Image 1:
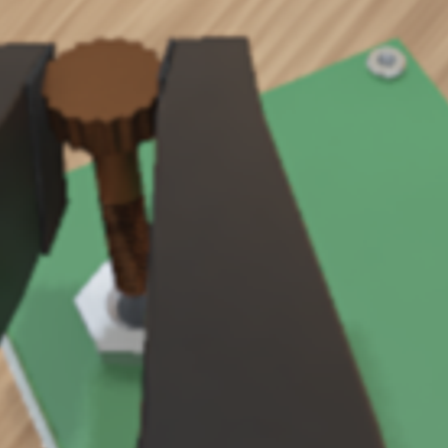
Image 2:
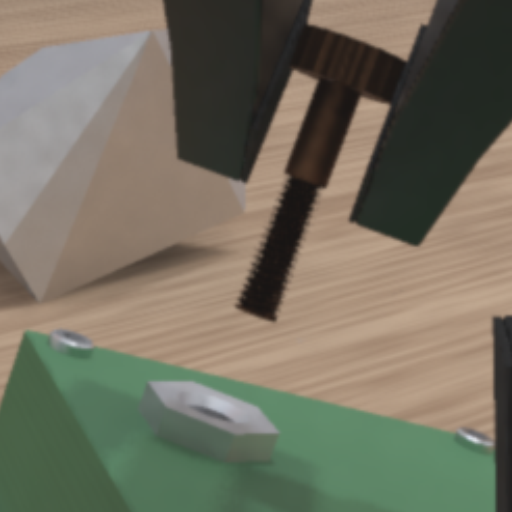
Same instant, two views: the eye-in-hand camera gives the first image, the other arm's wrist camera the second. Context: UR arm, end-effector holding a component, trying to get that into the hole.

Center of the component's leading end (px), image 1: (134, 280)
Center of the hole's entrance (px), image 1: (139, 302)
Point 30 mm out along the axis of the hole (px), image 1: (114, 179)
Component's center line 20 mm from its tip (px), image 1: (118, 176)
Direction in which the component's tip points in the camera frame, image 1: [0.06, 0.76, 0.65]
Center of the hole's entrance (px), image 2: (213, 406)
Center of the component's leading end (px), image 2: (254, 314)
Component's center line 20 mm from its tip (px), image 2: (310, 166)
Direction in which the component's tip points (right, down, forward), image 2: [-0.35, 0.93, 0.09]
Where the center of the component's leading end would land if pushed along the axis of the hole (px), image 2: (216, 420)
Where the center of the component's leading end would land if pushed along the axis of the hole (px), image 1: (146, 336)
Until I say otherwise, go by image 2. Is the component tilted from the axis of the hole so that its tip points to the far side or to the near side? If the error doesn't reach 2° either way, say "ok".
Near side
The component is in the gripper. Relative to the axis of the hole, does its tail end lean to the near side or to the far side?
Far side
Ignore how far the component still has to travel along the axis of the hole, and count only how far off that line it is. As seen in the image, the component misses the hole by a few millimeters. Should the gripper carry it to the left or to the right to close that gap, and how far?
To the left, 1.0 mm
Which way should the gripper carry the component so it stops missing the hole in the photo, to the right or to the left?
It should carry it to the left.
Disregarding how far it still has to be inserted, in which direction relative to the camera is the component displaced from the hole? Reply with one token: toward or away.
toward
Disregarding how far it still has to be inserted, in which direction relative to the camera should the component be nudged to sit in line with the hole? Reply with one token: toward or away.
away
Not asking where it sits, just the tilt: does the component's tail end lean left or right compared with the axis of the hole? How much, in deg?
Right, 1°
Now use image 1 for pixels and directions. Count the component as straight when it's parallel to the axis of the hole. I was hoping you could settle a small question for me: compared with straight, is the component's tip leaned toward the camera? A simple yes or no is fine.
Yes
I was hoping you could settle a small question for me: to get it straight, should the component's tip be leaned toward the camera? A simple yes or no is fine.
No
